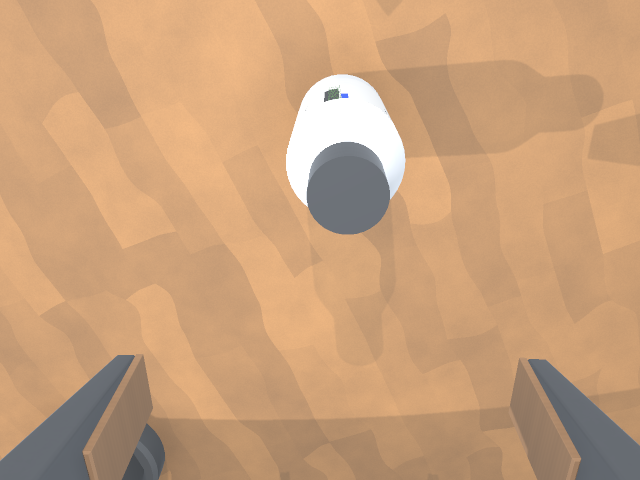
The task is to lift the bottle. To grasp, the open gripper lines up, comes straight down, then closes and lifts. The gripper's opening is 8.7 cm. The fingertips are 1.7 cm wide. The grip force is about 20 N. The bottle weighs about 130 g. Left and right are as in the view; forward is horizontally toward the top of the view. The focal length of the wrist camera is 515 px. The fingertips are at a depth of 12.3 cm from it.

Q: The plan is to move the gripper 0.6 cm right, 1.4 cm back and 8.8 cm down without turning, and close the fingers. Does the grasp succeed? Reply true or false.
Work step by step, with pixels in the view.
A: Open fingertips: (237, 264) and (451, 265)
Their height above the table: 10.2 cm
Way in: clear.
Between the pads: nothing. They close 1.4 cm to the side of it.
Answer: false
